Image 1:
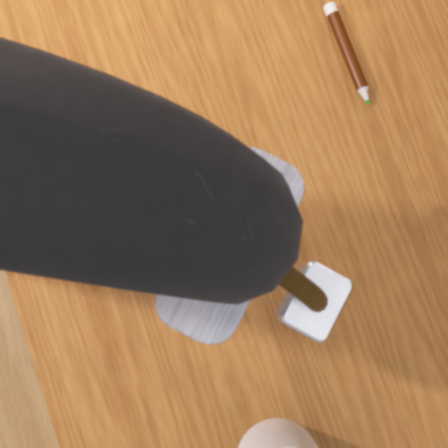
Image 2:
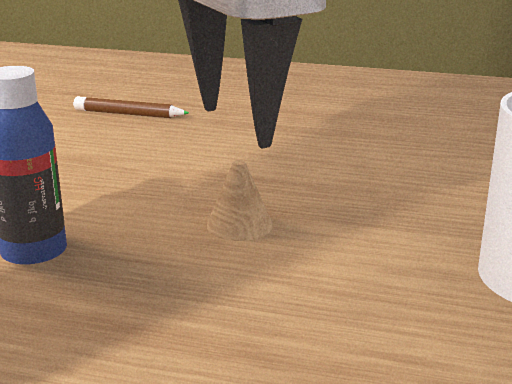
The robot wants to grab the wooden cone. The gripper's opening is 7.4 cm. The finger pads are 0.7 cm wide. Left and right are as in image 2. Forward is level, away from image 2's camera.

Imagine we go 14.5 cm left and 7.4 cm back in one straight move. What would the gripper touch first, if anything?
The bottle
